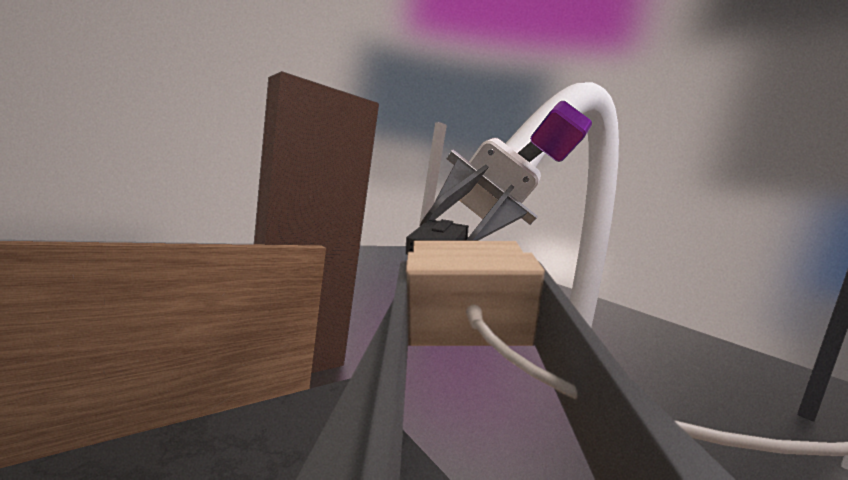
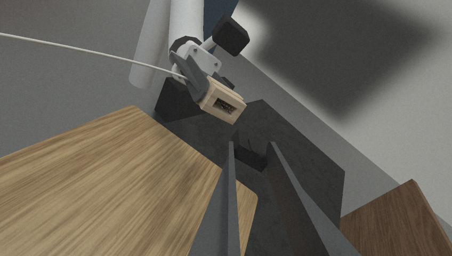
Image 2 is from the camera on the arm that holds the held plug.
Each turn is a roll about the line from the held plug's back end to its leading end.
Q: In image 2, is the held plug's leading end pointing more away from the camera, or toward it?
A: away
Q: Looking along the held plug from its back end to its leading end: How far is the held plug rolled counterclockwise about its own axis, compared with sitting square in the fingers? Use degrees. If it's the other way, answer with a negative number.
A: -32
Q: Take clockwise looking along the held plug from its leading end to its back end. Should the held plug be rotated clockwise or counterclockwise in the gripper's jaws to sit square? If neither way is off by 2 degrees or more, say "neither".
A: clockwise
